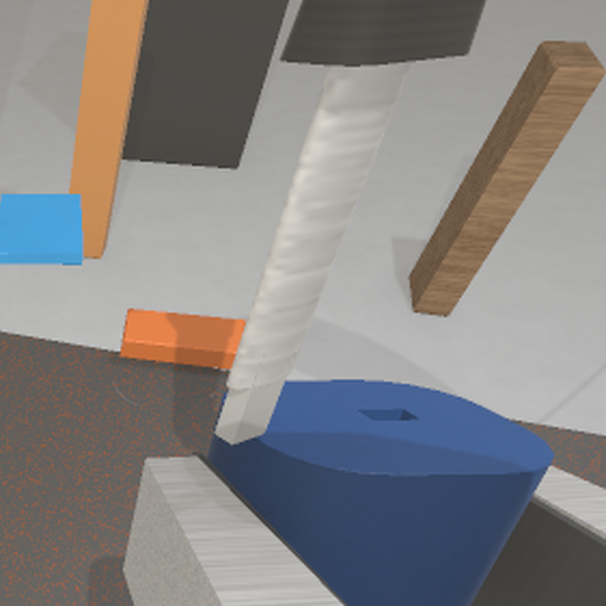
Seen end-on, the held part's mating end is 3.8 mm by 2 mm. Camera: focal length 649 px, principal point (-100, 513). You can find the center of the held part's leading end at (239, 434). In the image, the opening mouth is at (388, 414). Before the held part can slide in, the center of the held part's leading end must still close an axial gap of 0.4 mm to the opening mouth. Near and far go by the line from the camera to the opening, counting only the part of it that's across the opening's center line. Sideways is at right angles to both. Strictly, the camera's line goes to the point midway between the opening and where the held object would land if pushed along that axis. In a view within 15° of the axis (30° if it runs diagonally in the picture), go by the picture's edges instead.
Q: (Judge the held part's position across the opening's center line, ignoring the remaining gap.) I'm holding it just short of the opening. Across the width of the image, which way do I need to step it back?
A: To the right.

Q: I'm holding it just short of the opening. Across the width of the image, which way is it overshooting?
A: To the left.

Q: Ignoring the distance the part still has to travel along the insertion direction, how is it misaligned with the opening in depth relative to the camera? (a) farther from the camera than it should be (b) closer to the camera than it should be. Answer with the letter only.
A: b

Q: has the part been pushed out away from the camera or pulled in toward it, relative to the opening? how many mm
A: pulled in toward the camera, 13 mm

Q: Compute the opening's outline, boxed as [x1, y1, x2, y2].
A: [357, 409, 421, 420]

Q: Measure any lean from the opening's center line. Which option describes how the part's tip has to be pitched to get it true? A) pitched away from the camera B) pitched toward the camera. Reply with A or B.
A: B

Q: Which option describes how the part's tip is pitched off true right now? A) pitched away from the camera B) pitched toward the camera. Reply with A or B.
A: A

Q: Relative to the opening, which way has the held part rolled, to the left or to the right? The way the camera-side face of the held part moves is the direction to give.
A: Right

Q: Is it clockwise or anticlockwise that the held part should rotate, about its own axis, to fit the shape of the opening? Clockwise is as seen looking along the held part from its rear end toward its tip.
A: Clockwise

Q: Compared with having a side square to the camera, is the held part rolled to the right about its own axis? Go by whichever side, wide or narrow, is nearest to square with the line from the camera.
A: No

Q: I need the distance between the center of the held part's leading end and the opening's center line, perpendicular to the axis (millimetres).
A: 16
